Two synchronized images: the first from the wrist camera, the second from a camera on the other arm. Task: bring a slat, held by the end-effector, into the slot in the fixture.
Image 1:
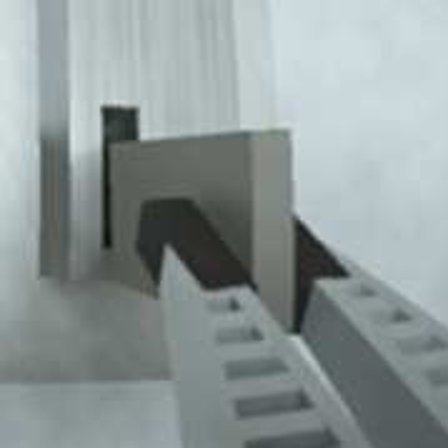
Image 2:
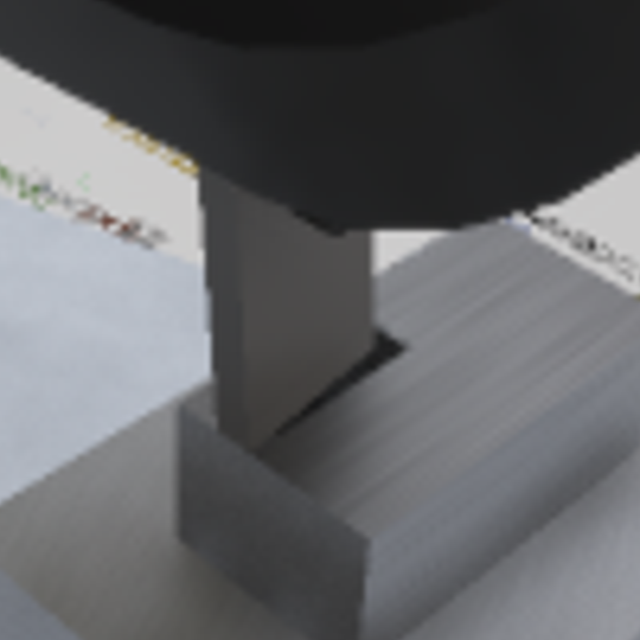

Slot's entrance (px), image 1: [121, 177]
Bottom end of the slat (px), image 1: [126, 212]
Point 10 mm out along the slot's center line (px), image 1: [137, 172]
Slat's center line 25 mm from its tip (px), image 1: [173, 219]
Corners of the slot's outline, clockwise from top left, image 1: [103, 107], [137, 109], [139, 248], [104, 248]
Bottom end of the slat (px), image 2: [297, 390]
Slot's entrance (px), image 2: [327, 376]
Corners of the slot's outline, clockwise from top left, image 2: [241, 407], [373, 323], [408, 346], [277, 432]
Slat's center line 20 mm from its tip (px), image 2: [293, 288]
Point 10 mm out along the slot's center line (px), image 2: [331, 323]
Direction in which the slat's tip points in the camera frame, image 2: [0.06, 0.73, 0.68]
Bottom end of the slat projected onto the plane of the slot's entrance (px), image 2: [296, 398]
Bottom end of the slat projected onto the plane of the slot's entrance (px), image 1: [123, 212]
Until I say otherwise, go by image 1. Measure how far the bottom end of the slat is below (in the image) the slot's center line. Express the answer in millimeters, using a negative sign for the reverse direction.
6.8
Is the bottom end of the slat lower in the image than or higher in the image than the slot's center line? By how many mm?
6.8 mm lower
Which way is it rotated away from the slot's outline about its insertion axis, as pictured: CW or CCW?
CCW
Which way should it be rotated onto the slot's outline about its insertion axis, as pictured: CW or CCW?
CW
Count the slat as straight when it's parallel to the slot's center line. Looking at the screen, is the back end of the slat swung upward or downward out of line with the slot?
downward
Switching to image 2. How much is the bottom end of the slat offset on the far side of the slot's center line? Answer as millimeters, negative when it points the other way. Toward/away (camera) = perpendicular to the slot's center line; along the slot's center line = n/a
-5.4
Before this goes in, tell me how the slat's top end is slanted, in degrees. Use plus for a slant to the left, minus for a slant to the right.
+4°
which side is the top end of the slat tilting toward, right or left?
left
